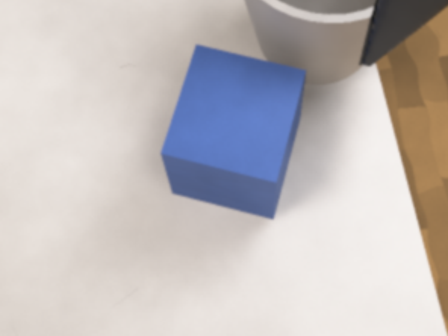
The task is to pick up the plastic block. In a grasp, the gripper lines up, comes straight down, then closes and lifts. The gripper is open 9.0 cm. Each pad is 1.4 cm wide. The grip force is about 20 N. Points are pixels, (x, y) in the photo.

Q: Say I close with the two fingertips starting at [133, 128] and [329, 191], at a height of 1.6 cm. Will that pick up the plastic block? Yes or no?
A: Yes
